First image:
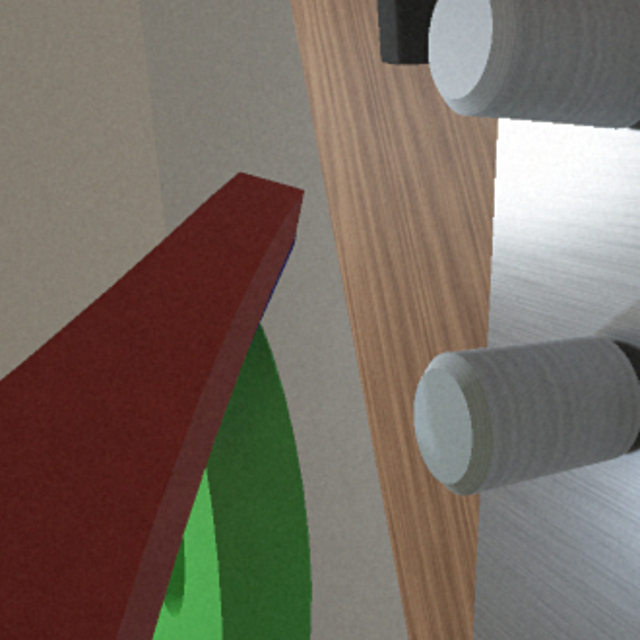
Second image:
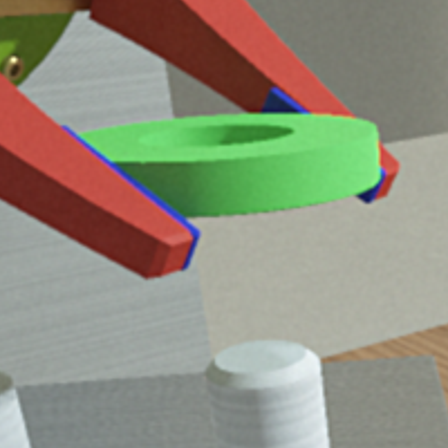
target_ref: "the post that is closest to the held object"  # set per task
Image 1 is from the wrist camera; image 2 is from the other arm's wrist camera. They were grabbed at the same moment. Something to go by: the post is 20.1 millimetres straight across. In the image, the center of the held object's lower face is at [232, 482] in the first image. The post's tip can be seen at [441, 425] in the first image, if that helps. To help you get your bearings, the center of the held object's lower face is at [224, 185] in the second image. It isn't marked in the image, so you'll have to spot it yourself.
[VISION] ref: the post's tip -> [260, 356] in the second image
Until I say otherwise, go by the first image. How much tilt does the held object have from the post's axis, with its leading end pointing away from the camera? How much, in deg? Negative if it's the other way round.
-2
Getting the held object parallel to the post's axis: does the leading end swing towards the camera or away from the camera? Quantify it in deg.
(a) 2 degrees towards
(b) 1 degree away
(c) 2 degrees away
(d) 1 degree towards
c
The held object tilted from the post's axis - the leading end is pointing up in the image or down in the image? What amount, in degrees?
2 degrees up
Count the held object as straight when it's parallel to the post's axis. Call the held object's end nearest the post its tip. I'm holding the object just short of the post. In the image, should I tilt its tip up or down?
Down
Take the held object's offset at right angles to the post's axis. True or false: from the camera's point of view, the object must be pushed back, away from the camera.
True
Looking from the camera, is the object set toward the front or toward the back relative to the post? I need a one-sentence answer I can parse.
It is set toward the front.
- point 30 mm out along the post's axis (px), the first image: [219, 465]
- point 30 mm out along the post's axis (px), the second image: [237, 181]
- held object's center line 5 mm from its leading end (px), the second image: [220, 154]
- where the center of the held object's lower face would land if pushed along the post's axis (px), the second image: [248, 354]
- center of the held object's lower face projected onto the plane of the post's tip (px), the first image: [449, 439]
